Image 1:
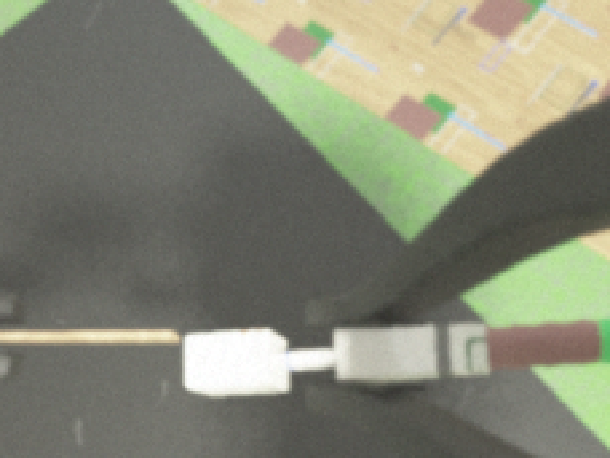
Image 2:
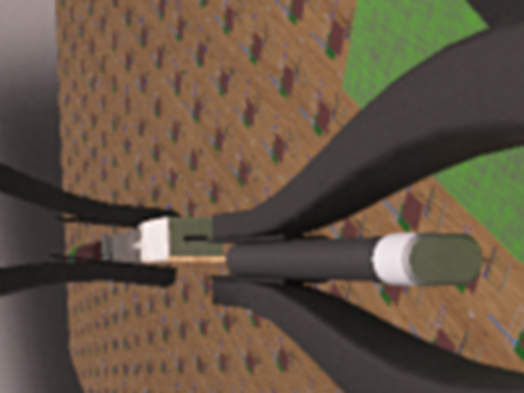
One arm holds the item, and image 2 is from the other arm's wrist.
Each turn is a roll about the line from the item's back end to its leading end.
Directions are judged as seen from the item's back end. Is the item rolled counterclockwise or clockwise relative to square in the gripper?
clockwise

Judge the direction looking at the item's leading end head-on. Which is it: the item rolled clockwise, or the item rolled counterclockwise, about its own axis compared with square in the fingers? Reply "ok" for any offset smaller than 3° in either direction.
counterclockwise
